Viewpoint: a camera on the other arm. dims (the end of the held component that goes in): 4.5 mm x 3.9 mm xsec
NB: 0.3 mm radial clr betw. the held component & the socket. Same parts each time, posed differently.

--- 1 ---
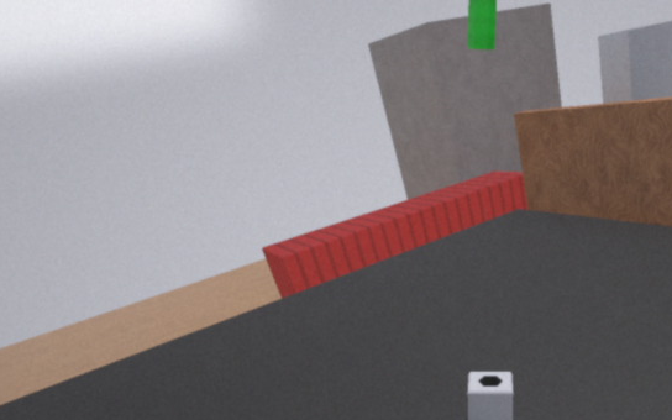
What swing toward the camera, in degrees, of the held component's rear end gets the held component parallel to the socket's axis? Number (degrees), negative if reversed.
1

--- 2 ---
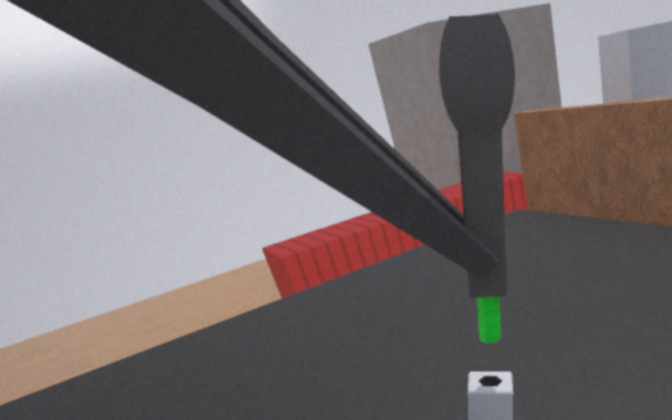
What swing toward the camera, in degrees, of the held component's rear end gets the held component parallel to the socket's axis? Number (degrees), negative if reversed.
0

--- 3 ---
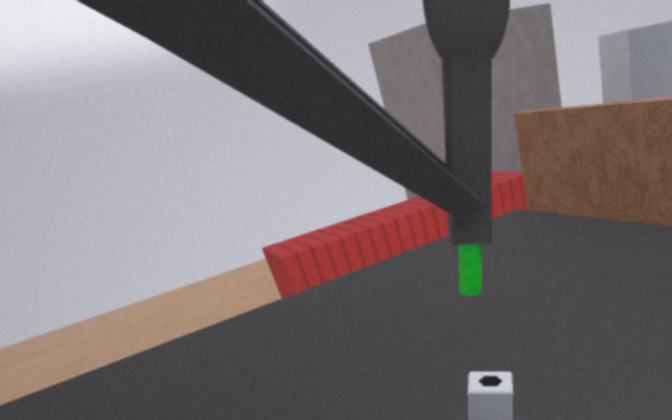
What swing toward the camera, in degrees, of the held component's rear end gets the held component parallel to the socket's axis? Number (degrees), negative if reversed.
0
